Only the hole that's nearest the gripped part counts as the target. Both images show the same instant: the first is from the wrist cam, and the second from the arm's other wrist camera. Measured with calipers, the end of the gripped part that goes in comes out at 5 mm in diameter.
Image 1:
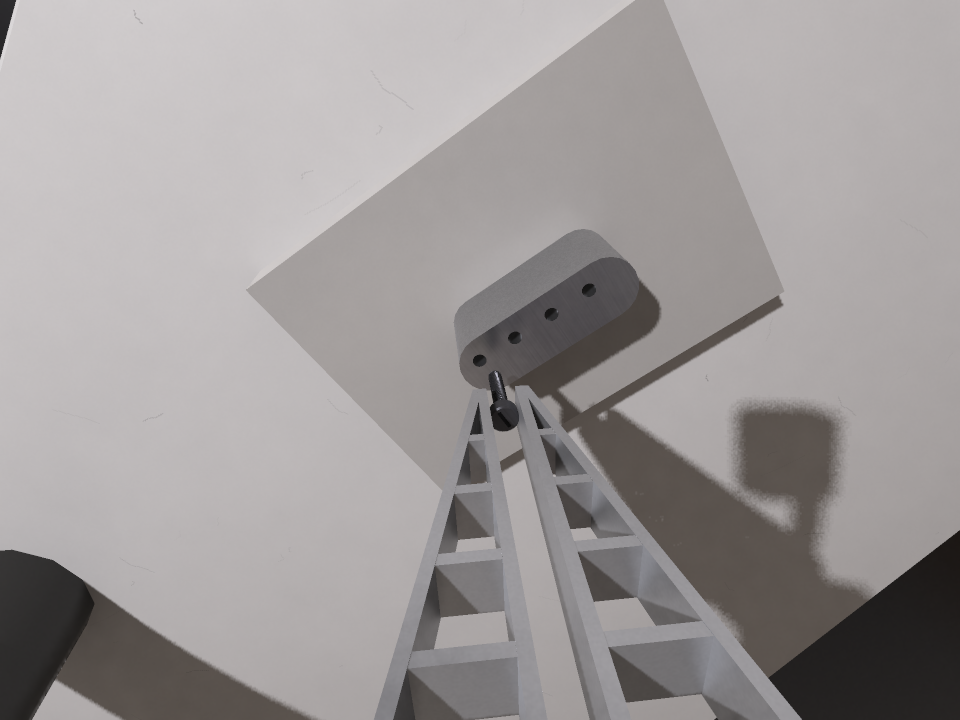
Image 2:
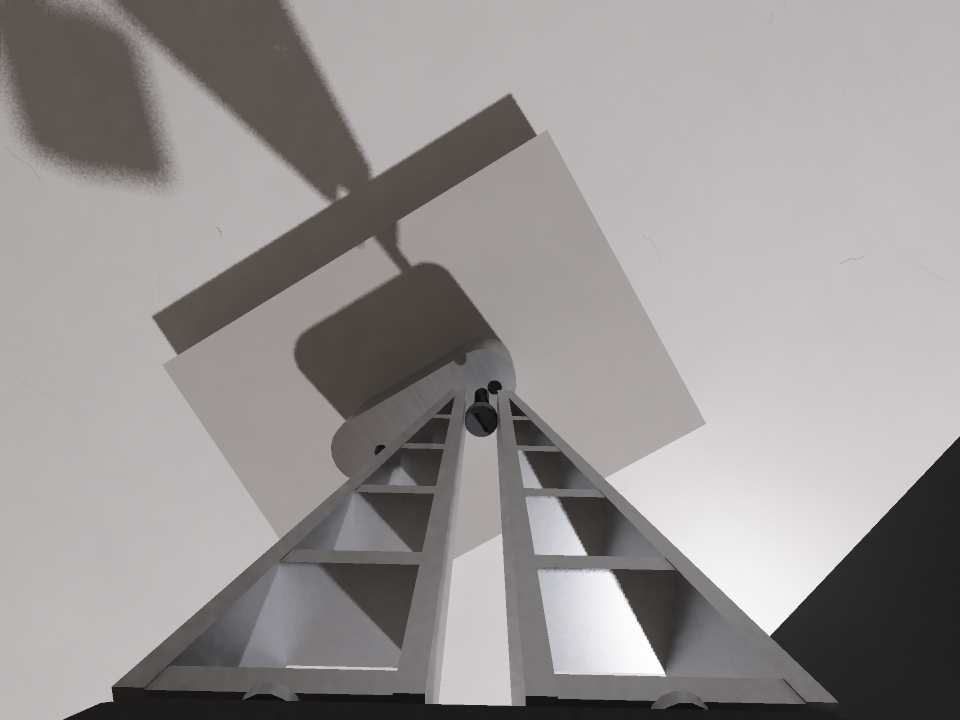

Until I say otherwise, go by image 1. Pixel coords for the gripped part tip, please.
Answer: [494, 376]
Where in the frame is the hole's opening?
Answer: [479, 360]
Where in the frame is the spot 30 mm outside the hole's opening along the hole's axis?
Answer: [488, 403]
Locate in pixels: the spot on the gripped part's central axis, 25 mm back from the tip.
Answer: [502, 412]
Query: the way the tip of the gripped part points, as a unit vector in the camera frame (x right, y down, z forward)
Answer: [-0.08, -0.43, 0.90]
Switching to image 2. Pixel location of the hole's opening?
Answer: [494, 387]
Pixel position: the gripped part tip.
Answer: [481, 394]
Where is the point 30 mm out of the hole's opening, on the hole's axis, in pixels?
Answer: [494, 408]
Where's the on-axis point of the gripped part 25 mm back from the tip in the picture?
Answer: [481, 417]
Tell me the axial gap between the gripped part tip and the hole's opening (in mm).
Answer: 12.5 mm
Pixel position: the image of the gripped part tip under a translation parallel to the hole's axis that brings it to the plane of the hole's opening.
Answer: [482, 386]
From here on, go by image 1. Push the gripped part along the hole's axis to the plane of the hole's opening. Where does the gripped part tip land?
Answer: [490, 359]
